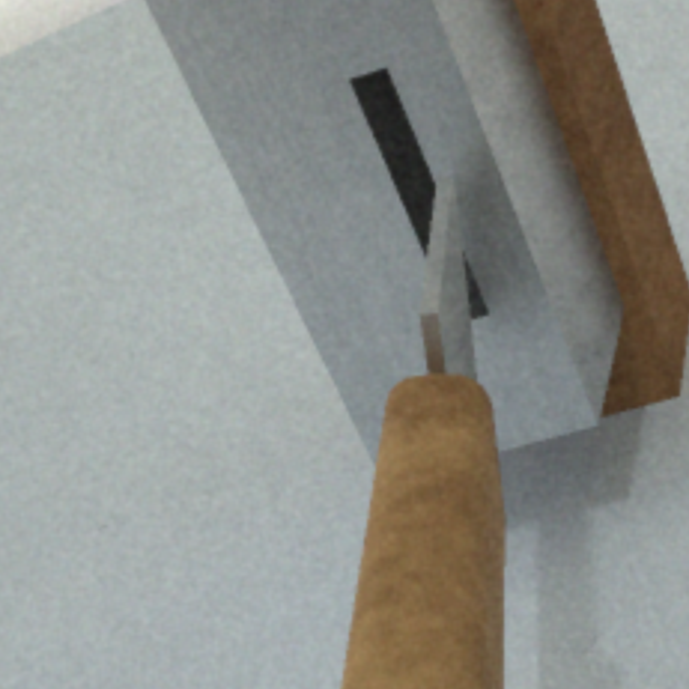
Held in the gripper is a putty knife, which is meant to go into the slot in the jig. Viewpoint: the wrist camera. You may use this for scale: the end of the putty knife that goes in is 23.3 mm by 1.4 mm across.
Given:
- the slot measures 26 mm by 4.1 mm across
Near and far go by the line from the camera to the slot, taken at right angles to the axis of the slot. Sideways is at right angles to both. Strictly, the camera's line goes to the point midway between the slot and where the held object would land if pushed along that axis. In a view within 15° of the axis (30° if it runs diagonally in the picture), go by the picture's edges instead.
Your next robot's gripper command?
Swing the putty knife's rear end 6° to the left and 6° further from the camera, pivoting on its tip. Turn it 16° anticlockwise, as seen from its rear end. Shift the putty knife 6.4 mm to the left and 3.0 mm nearer to the camera. Then slide it straight in.
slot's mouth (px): [422, 202]
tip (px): [461, 270]
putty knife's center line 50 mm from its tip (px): [446, 477]
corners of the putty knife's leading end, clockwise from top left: [449, 203], [456, 203], [472, 335], [466, 335]
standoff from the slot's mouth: 3.1 mm
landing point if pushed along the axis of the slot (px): [466, 260]
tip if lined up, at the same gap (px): [416, 212]
